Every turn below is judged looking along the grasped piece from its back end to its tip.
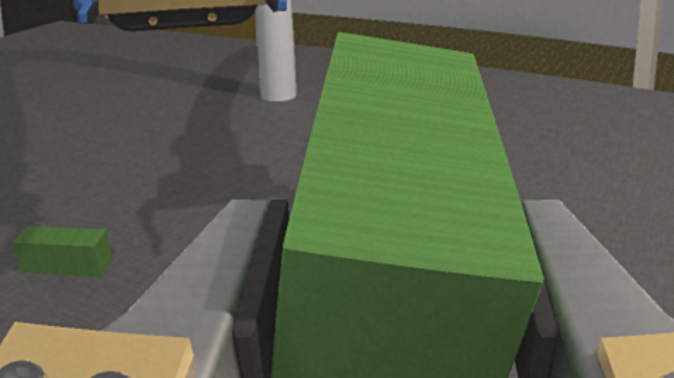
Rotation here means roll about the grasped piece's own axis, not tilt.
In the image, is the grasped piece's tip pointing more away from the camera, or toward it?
Away
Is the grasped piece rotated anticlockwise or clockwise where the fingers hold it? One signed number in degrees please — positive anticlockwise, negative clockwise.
-10
